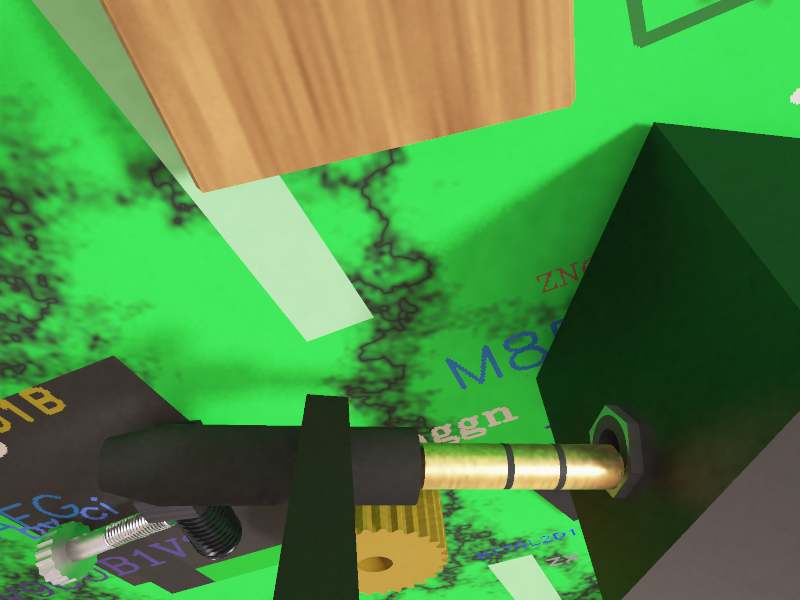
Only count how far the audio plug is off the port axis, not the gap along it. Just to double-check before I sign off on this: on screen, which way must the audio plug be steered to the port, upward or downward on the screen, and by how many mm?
Upward, 2 mm

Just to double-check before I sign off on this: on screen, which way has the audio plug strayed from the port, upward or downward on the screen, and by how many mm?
Downward, 2 mm

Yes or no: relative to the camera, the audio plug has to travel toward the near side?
No
